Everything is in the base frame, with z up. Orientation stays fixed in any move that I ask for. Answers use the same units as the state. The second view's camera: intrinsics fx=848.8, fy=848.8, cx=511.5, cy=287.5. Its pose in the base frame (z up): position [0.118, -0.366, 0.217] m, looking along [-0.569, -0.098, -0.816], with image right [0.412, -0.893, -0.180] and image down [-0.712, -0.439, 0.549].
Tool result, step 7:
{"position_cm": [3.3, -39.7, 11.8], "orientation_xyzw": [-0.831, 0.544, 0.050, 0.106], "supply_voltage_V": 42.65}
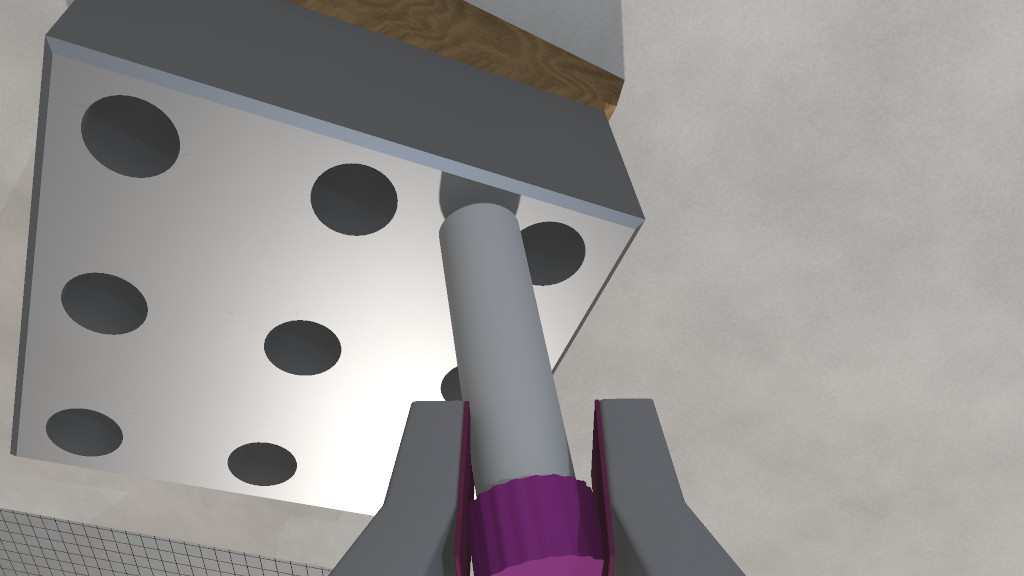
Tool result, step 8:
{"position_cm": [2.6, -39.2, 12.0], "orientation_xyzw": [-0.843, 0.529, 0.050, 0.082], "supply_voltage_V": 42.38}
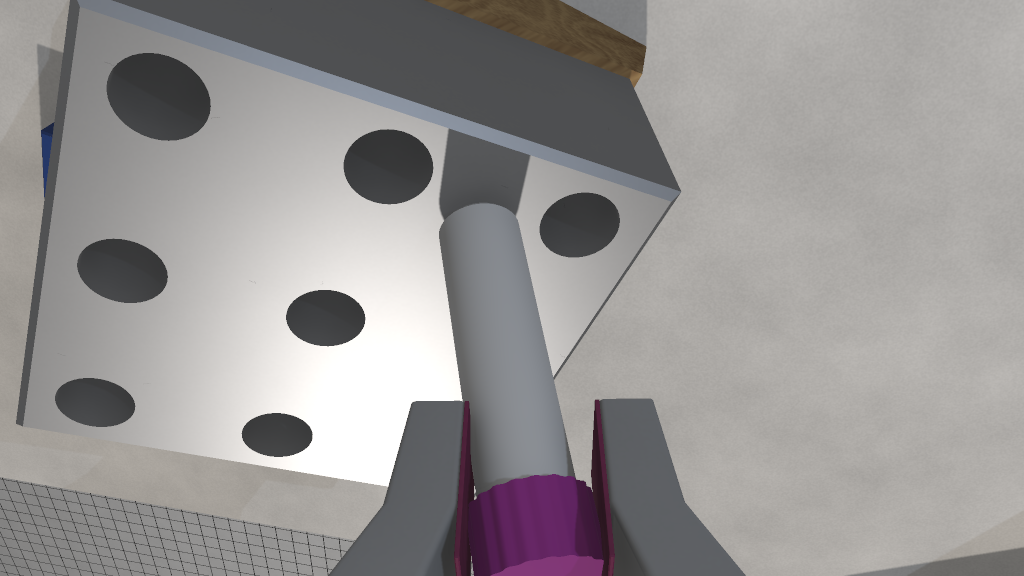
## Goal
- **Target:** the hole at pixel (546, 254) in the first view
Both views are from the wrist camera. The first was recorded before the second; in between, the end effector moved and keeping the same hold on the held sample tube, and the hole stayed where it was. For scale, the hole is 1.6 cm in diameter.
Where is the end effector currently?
[2.6, -39.2, 12.0]

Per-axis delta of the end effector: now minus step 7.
[-0.7, 0.5, 0.2]

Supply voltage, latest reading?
42.38 V
